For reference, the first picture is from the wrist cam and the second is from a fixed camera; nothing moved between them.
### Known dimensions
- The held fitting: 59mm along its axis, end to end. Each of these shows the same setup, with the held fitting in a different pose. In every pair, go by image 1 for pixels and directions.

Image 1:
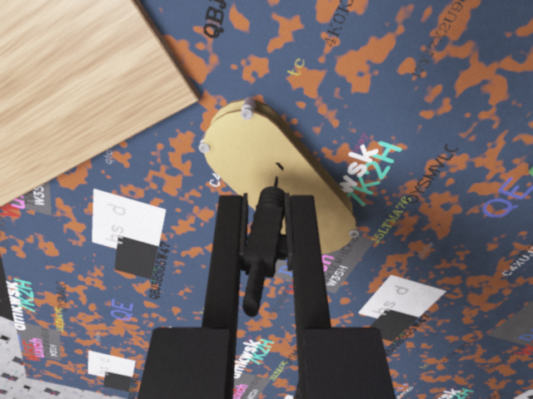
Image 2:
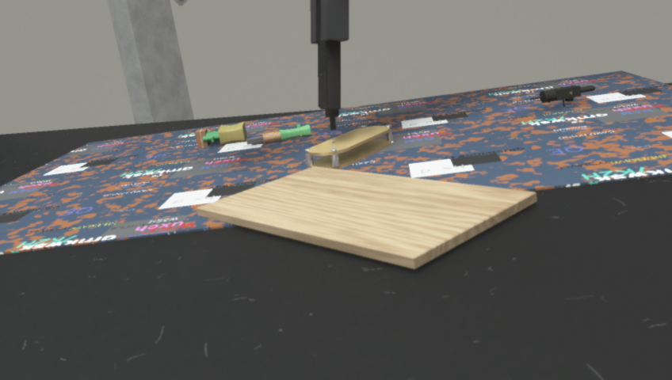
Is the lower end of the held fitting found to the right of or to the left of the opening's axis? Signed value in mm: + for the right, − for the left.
-1
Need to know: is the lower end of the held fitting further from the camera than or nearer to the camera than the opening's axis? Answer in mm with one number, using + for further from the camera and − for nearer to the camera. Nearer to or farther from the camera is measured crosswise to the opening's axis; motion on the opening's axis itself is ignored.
+1
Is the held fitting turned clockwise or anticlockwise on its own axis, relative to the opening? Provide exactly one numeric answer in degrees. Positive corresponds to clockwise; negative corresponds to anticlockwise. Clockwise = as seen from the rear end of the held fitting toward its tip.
+39.9
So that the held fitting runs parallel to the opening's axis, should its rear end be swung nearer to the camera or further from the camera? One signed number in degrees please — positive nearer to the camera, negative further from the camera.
+4.1
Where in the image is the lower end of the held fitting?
(276, 180)
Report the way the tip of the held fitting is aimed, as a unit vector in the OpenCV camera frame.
[0.15, -0.65, 0.75]

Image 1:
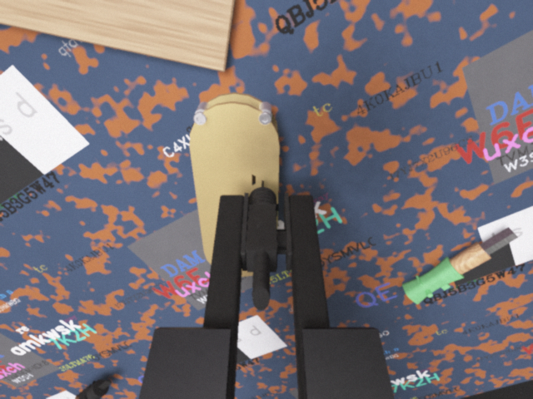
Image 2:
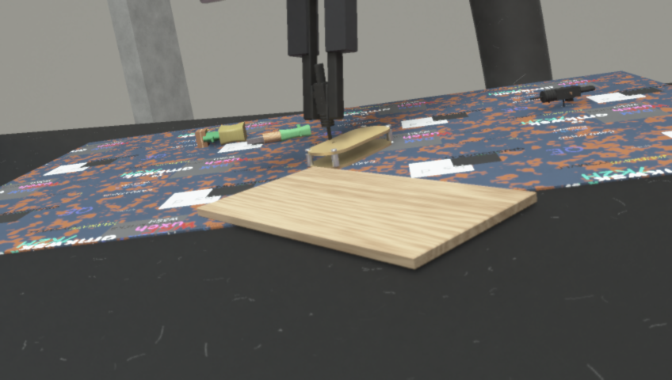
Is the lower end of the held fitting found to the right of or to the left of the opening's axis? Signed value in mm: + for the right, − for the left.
+4
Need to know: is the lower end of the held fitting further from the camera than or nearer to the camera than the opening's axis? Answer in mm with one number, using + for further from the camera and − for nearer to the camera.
+1
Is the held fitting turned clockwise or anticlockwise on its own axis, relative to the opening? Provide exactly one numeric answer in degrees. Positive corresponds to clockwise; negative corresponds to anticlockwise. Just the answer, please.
0.0
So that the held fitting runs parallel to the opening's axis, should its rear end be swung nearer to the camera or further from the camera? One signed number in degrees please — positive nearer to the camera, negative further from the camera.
0.0
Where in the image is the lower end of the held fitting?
(262, 184)
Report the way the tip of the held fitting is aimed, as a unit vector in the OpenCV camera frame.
[0.00, -0.56, 0.83]
